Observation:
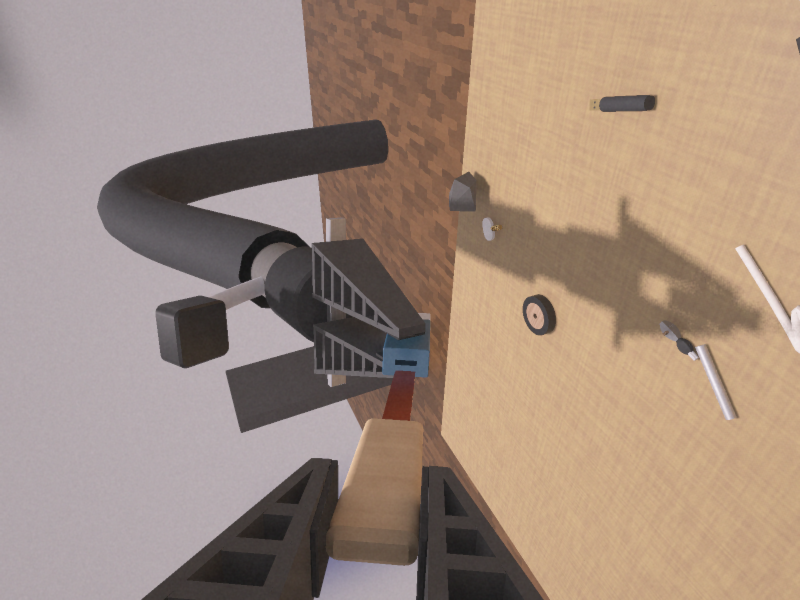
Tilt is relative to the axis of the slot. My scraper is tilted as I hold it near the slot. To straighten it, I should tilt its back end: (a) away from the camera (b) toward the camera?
a
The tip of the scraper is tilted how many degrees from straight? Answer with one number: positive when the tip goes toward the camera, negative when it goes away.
-10°
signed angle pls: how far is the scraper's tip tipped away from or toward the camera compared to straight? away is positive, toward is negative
+10°
